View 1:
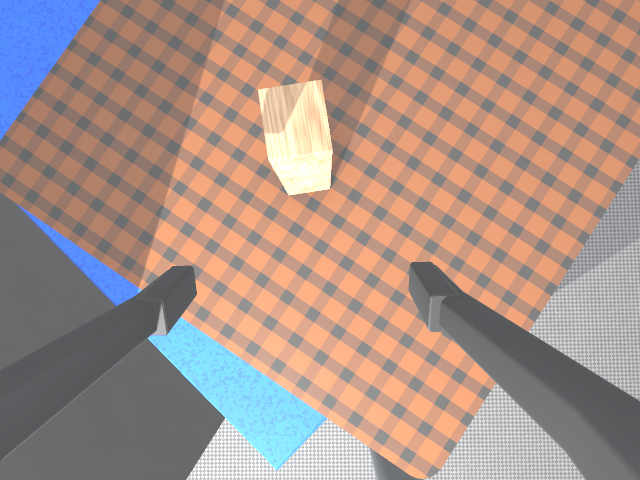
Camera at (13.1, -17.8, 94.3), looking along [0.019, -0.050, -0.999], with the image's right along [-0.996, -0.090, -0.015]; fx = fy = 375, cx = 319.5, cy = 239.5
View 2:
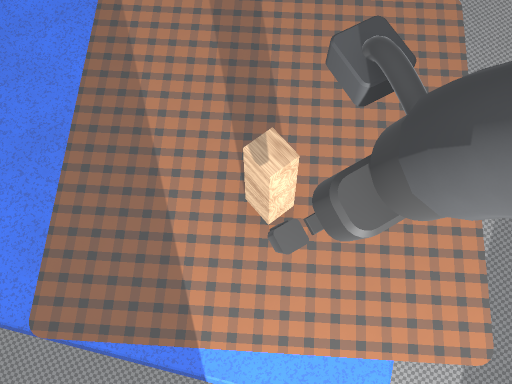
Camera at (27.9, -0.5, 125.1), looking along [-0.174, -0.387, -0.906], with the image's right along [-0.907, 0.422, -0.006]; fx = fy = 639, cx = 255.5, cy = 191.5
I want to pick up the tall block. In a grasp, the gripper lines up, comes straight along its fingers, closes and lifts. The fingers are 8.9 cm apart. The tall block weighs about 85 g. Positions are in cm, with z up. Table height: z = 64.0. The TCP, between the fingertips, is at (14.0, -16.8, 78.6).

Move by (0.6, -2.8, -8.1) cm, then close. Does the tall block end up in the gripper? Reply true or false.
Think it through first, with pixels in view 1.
Open fingertips: (234, 228) and (374, 225)
Their height above the table: 6.5 cm
Way in: clear.
Between the pads: nothing. They close 2.9 cm to the side of it.
Answer: false

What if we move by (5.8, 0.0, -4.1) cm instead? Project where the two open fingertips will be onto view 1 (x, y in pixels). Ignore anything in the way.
(114, 266) and (281, 263)

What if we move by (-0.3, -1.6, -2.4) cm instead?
(223, 245) and (407, 242)

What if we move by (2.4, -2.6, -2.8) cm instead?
(173, 221) and (352, 218)

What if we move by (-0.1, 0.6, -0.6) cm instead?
(201, 293) and (407, 290)

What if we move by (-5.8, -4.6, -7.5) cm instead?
(338, 209) and (482, 206)

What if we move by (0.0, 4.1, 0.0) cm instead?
(185, 379) and (401, 377)

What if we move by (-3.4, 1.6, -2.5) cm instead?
(279, 317) and (465, 314)
